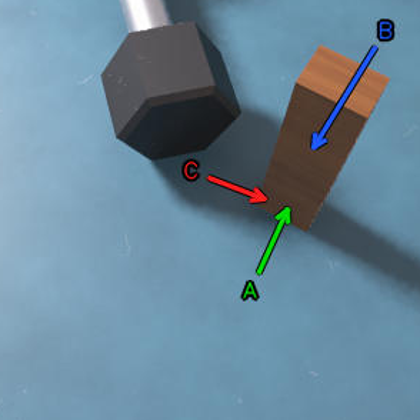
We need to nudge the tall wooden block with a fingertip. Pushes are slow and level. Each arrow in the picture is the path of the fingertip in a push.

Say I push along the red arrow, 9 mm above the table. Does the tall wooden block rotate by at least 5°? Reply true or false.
true
